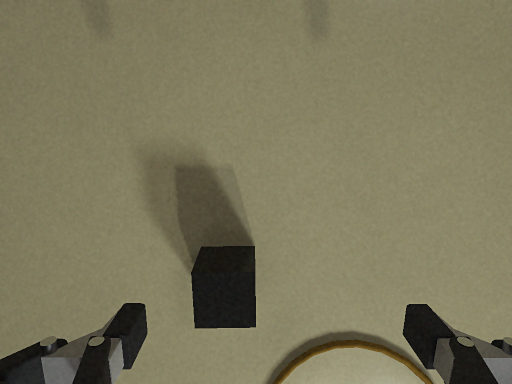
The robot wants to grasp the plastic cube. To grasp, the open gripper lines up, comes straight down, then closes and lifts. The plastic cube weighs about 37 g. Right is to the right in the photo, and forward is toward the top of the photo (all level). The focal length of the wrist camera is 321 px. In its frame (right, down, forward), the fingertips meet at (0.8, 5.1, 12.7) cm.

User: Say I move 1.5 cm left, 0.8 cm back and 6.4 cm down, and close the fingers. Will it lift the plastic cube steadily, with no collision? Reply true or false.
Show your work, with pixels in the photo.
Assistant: Open fingertips: (157, 262) and (328, 263)
Their height above the table: 1.7 cm
Way in: clear.
The fingers overlap it by 1.8 cm from their tips.
Width at the pads: 3.4 cm
Once gripped, the pads press on it head-on.
Weight: about 37 g
Center of mass: (226, 284), 1.5 cm horizontally from the middle of where it's gripped
The pads can hold that.
Answer: true

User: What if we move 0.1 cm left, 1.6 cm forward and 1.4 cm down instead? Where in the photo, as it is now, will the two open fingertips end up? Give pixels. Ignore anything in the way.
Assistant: (152, 265) and (390, 266)

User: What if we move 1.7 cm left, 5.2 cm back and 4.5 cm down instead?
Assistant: (150, 349) and (328, 349)
